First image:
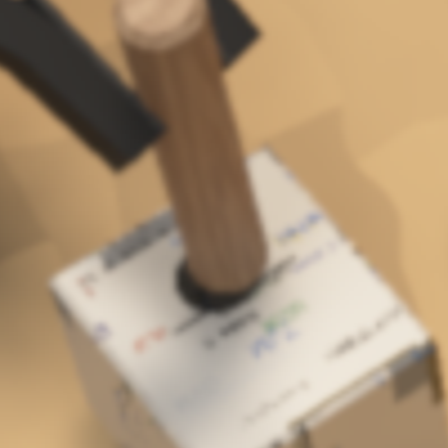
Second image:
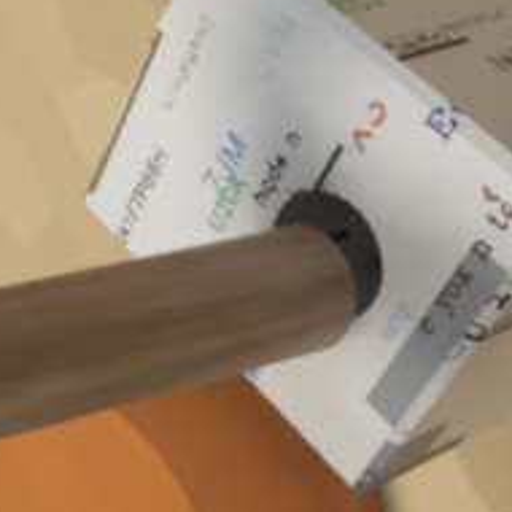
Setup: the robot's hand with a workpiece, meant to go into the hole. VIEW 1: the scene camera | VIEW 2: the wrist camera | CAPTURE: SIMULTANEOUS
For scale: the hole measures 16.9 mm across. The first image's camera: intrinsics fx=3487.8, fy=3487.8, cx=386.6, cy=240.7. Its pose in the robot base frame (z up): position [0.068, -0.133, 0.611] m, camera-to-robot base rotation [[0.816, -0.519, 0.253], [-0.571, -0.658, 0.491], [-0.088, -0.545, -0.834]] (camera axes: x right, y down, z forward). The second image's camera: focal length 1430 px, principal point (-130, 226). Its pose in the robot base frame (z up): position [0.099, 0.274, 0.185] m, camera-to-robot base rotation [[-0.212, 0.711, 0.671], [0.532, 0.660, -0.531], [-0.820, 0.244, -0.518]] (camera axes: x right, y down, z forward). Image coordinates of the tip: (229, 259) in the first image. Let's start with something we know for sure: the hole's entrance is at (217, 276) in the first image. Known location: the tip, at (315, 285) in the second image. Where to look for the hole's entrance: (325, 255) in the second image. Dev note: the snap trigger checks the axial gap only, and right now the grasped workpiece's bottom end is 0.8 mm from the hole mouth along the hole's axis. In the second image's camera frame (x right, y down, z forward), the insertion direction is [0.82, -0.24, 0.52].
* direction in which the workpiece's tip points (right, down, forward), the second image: [0.85, -0.15, 0.51]
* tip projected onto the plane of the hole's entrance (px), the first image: (230, 262)
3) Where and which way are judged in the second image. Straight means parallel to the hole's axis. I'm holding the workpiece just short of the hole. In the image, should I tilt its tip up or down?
Up
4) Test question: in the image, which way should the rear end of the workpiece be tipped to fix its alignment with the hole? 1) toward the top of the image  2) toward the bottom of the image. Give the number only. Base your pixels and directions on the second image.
2
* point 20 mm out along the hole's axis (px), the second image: (213, 299)
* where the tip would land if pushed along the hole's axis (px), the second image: (319, 284)
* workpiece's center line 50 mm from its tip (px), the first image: (194, 135)
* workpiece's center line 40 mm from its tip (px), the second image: (67, 346)
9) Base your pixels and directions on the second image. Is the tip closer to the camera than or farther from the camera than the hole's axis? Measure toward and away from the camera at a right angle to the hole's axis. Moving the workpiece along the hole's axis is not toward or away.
farther
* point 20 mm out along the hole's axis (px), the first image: (203, 220)
